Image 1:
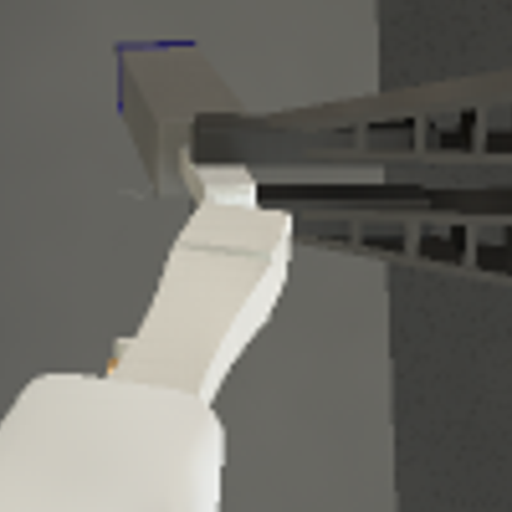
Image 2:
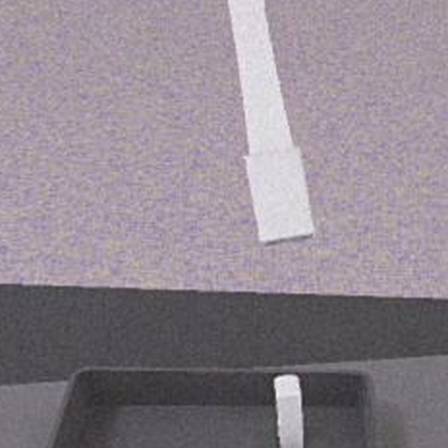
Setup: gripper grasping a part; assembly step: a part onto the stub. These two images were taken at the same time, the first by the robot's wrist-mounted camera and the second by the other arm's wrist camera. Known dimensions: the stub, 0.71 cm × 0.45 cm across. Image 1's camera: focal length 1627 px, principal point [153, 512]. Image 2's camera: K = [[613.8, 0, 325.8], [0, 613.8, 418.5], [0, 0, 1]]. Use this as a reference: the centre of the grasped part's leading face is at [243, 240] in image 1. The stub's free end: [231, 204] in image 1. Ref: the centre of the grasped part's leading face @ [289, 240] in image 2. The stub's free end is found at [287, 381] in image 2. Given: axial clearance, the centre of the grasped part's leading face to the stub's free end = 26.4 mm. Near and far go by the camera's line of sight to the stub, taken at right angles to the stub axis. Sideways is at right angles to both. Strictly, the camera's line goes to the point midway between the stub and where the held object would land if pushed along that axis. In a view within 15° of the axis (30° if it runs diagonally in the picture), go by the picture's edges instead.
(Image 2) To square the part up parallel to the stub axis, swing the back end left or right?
right

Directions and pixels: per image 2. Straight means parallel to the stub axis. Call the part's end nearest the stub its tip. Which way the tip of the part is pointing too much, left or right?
It points too much to the right.

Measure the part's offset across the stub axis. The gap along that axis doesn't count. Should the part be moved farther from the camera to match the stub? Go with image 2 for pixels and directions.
No

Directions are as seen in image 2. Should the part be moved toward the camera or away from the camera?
toward the camera

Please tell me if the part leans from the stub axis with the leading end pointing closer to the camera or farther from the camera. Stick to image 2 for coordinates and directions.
closer

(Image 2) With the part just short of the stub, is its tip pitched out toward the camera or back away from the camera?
Out toward the camera
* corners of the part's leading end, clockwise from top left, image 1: [199, 199], [292, 211], [286, 280], [195, 267]
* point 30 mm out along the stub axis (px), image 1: [267, 264]
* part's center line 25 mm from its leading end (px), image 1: [198, 323]
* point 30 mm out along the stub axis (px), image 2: [276, 223]
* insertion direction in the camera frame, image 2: [0.03, 0.84, 0.54]
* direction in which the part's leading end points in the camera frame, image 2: [0.17, 0.96, 0.23]
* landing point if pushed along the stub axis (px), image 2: [297, 375]
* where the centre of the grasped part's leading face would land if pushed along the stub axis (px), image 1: [214, 189]
